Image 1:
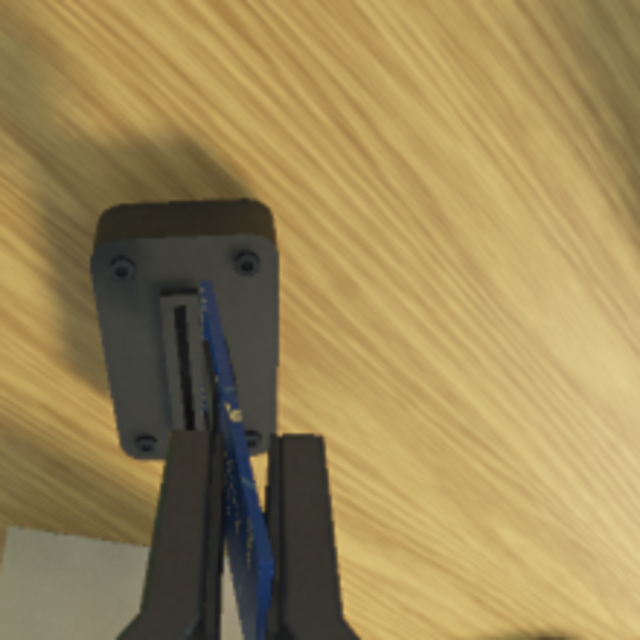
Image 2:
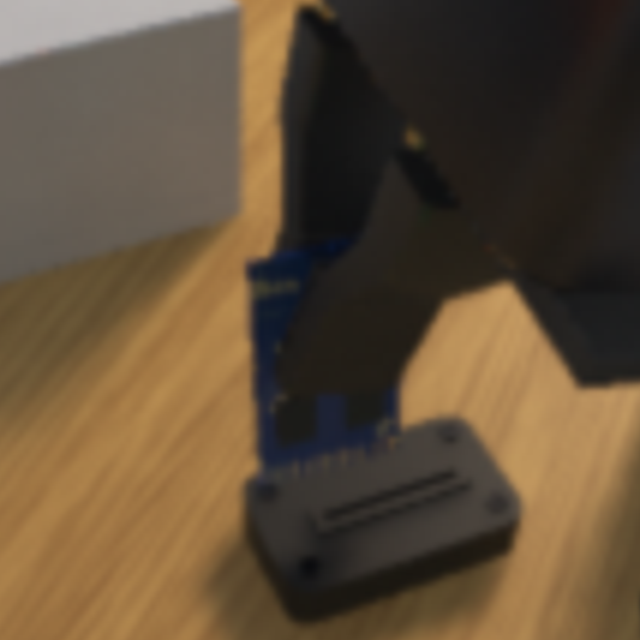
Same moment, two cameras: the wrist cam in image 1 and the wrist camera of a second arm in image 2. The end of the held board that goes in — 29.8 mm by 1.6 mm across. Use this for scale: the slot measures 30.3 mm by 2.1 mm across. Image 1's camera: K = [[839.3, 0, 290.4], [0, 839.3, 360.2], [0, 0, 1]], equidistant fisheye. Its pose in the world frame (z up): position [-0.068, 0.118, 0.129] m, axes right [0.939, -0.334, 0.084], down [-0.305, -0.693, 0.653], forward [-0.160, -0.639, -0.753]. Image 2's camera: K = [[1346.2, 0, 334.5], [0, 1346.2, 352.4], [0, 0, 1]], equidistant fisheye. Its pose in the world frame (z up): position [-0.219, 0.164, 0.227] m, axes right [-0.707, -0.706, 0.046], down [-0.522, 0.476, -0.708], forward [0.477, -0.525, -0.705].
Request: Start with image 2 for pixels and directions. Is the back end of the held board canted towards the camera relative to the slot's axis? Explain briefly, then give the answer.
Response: If it were straight, the held board would be seen about 40° from end-on
It's seen about 46° from end-on
Its back end leans 46 - 40 = 6° away from the camera, so its tip points towards the camera
=> no

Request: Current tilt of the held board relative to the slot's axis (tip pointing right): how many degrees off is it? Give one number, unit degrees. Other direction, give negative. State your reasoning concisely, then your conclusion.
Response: Tip at (329,466)
50 mm back along its center line: (328,258)
If it were straight, that would be at (341,277)
The difference has a component of 15.7 px left
At about 5.78 px/mm, that's 15.7 / 5.78 = 2.7 mm
Its back end leans asin(2.7 / 50) = 3° that way, so its tip points right
=> 3

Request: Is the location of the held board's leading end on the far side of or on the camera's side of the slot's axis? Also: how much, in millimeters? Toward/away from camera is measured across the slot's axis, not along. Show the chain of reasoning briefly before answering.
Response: Image 2: tip at (329,466), slot at (391,494)
Image 1: tip at (206,354), slot at (185,372)
Let g be the gap along the axis, d the offset away from image 2's camera, and s the offset to the right in image 2
s ≈ -13.0 mm
In image 2 it looks 4.1 mm out along the axis: 0.63 g + 0.77 d + 0.03 s = 4.1
In image 1 it looks 3.5 mm across the axis (right is positive): 0.91 d - 0.42 s = 3.5
Solving: g = 9.8 mm, d = -2.2 mm
=> 2.2 mm to the camera's side
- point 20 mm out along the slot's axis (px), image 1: (184,452)
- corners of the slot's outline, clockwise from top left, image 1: (173,306), (185,305), (195,430), (185,430)
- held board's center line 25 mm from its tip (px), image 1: (228,466)
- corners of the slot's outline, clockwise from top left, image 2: (321,513), (454,469), (458,476), (326,520)
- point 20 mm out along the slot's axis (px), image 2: (399,429)
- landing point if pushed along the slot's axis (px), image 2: (327,497)
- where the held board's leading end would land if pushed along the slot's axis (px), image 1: (206,317)

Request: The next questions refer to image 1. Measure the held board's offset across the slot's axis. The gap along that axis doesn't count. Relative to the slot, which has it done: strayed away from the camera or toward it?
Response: toward

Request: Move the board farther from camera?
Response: Yes
